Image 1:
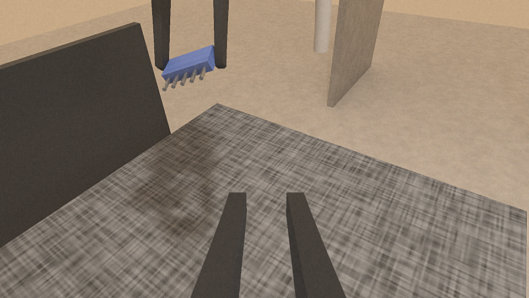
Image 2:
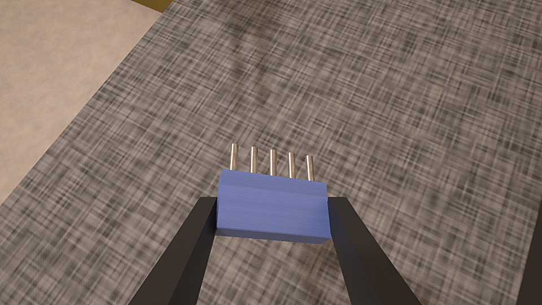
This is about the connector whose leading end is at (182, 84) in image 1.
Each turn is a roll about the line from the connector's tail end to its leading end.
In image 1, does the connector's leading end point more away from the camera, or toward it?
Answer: Toward
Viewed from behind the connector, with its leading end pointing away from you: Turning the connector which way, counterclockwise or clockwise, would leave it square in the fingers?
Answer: Counterclockwise
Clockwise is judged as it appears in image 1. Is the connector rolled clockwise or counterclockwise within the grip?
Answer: Counterclockwise
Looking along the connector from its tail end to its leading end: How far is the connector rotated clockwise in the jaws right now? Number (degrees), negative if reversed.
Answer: 16
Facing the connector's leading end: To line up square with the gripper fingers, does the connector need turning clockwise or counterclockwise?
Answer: Clockwise
